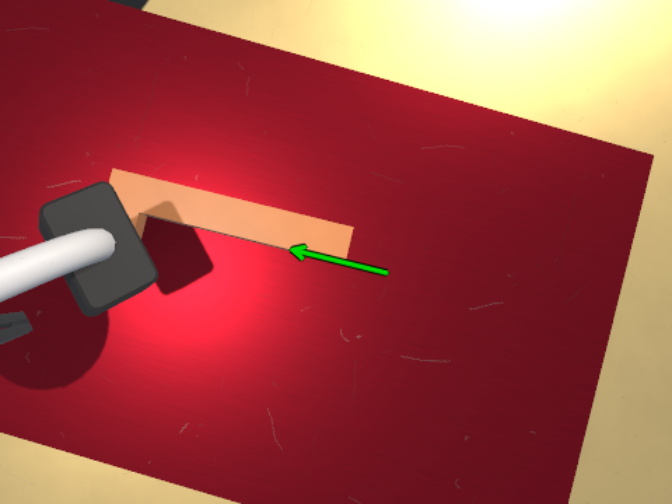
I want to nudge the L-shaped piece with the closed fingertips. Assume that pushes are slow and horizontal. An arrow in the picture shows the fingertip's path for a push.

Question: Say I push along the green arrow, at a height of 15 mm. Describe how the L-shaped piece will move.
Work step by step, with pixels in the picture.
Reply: The push goes from (386, 272) to (292, 249).
In the picture, it goes mostly left.
The center of mass is at (199, 226).
The push's line passes through the center of mass.
Pushing left, through the center of mass, slides it with almost no turn.
Answer: It slides along with almost no turn.
